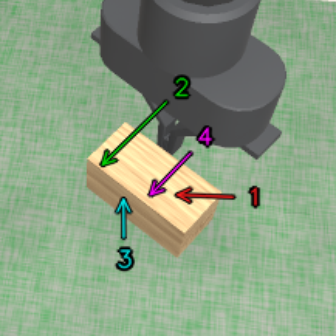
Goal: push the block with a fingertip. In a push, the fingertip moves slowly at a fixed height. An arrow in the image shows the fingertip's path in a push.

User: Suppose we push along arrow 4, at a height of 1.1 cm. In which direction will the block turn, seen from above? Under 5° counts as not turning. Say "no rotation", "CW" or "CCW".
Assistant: no rotation
